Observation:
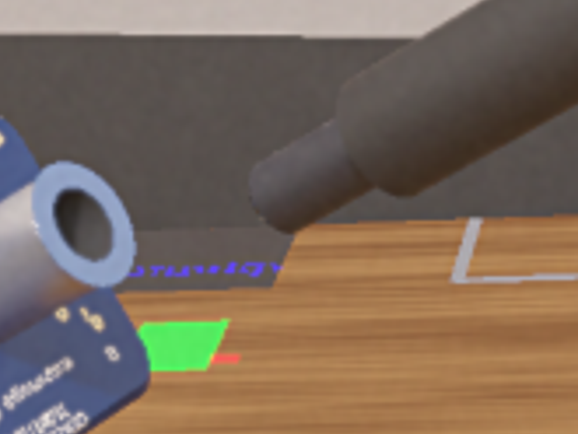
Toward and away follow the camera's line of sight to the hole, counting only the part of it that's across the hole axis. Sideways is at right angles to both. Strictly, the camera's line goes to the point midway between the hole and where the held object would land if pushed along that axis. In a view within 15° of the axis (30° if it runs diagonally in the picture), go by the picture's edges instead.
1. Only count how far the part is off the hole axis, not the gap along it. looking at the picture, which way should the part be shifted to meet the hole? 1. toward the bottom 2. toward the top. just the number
2

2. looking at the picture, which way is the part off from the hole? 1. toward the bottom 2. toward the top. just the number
1

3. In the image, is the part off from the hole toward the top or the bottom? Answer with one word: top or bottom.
bottom

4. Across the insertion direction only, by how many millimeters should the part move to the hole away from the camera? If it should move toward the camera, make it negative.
-1.6 mm

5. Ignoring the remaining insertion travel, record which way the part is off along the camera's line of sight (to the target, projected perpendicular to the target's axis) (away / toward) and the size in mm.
Away, 1.6 mm

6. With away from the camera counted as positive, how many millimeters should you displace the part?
-1.6 mm
